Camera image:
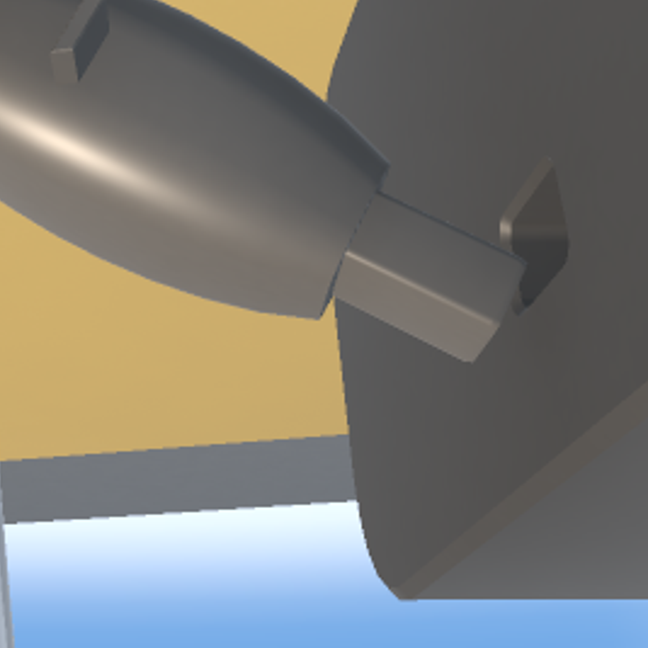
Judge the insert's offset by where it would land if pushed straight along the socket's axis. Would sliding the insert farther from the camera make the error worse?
No

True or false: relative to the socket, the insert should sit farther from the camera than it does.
True

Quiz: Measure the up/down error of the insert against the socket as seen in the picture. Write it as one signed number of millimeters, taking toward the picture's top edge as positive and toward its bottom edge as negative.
-3.4 mm

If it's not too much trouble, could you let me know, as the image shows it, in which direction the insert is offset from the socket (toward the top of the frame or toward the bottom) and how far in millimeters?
Toward the bottom of the frame, 3.4 mm

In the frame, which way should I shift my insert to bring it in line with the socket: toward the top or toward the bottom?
top

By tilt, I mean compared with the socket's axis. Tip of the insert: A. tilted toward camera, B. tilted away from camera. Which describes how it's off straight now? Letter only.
A

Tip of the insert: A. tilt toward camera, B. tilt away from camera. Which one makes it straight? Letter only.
B

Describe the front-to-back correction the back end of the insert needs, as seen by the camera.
Leaning toward the camera

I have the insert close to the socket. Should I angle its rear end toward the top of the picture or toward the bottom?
Bottom
